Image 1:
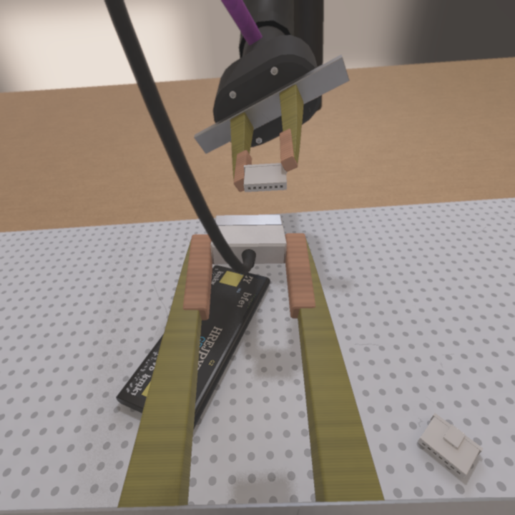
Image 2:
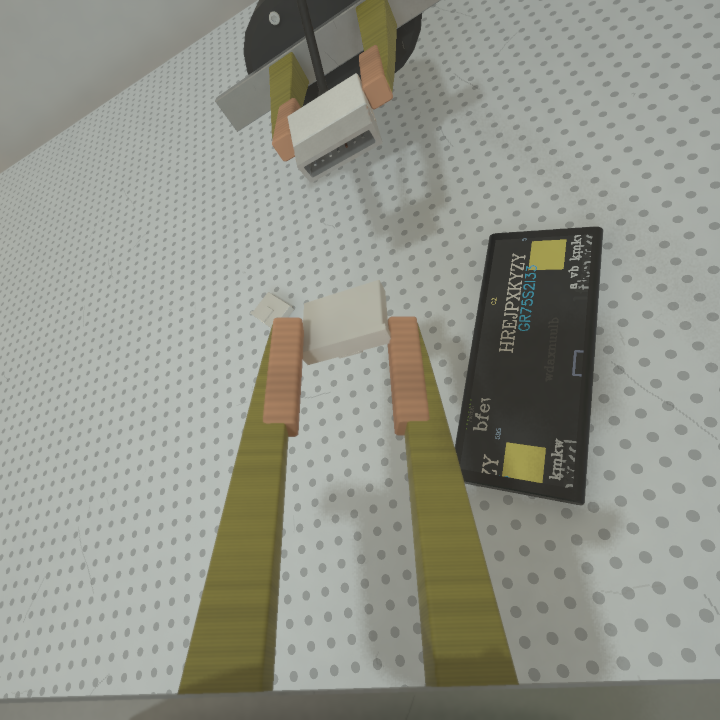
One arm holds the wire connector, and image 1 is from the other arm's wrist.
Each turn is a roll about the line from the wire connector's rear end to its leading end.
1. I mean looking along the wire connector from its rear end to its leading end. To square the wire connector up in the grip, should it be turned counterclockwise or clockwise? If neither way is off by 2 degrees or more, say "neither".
clockwise

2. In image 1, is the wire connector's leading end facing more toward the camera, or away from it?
toward
